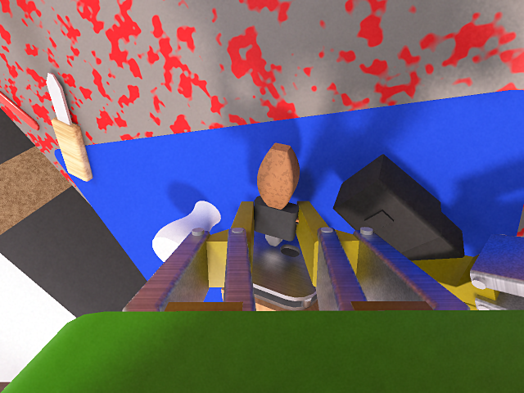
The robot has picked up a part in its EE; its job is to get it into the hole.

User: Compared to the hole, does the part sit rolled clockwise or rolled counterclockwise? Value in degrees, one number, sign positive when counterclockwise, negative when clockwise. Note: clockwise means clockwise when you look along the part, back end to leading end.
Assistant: 2
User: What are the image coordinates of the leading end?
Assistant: (273, 243)
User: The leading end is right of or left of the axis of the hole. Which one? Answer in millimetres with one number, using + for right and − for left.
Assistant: -10
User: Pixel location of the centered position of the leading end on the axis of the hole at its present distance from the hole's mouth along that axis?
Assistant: (290, 247)
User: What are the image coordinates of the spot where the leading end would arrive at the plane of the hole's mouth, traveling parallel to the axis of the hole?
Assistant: (273, 246)
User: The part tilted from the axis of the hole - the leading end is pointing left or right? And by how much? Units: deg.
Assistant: Left, 1°
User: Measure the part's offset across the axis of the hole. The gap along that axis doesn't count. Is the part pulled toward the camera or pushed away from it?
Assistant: pushed
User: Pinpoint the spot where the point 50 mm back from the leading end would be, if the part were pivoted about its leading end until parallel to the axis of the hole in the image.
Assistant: (276, 174)
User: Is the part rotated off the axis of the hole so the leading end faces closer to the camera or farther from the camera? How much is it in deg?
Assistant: Closer, 4°
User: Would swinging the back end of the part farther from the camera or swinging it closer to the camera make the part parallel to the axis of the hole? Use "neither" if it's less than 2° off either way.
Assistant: Closer
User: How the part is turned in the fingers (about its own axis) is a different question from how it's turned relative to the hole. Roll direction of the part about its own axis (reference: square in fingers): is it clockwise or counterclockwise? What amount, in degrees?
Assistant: Clockwise, 21°
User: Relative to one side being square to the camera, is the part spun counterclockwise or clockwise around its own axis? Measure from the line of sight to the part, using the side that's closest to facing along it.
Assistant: Clockwise
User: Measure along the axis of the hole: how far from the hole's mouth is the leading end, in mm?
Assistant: 3 mm
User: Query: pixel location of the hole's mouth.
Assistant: (290, 250)
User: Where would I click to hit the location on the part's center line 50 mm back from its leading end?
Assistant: (279, 170)
